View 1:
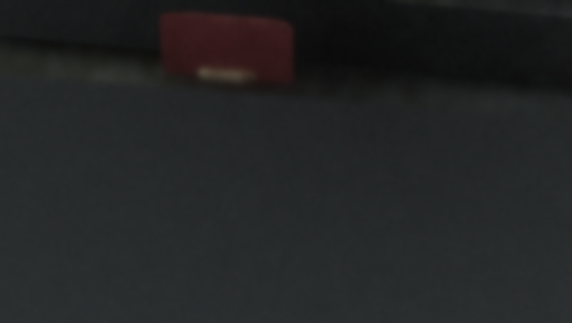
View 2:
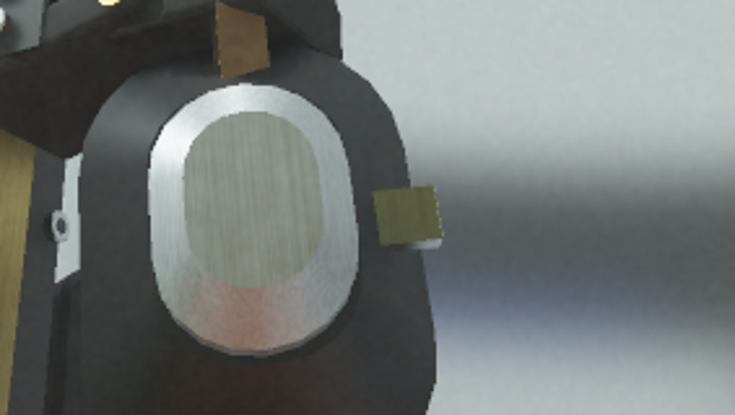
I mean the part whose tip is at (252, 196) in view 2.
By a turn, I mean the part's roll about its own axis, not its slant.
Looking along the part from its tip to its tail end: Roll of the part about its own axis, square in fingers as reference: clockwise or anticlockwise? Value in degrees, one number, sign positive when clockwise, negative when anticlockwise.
-5.7
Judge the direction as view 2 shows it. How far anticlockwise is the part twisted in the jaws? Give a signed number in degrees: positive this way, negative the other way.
5.7
